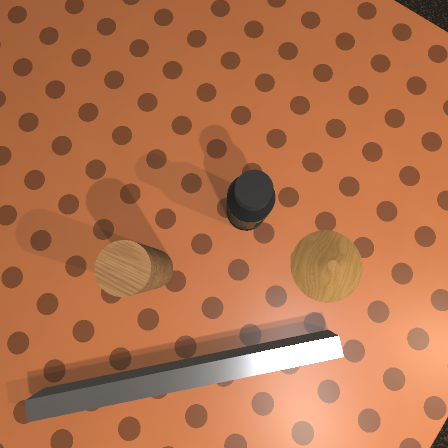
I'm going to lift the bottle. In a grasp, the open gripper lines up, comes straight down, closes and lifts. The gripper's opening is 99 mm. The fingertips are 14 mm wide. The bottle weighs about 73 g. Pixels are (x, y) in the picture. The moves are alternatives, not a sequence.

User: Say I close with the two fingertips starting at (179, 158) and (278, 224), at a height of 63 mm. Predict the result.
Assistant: It's held firmly, and lifts cleanly.

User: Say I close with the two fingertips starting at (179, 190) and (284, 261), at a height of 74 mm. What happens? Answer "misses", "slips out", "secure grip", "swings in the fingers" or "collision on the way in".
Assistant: misses

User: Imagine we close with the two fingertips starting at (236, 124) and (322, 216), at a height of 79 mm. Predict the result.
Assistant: The fingers miss it, and close on air.

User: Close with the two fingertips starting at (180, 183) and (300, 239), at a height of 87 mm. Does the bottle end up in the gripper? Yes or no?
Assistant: No

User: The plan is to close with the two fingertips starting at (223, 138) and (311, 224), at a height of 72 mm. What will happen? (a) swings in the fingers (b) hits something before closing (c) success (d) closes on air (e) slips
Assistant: e

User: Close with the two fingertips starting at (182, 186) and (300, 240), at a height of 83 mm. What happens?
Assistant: It slips out as the fingers close.

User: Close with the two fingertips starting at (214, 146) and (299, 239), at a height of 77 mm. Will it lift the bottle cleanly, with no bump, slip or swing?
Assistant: Yes

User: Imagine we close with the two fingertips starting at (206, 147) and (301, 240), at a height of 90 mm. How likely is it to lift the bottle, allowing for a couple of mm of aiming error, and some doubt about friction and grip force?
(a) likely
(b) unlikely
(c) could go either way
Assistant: a

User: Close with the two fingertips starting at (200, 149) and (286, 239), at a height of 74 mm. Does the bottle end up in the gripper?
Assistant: Yes.

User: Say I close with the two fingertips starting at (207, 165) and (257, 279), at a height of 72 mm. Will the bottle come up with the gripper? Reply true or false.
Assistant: false
